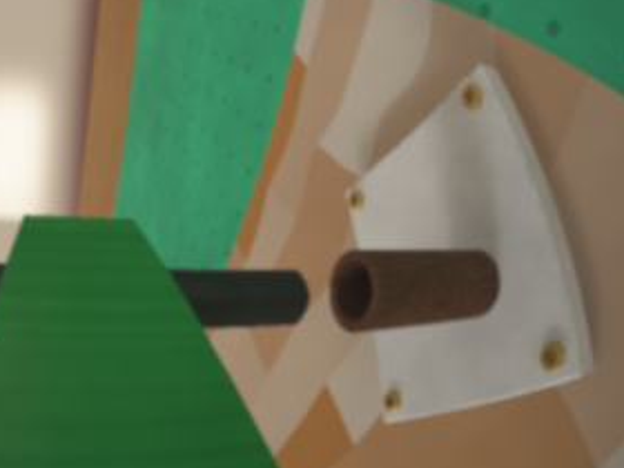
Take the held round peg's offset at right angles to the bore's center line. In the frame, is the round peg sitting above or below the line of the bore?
Below
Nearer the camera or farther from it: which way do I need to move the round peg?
Farther from it.
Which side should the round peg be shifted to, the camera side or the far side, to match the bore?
The far side, 3.8 mm.
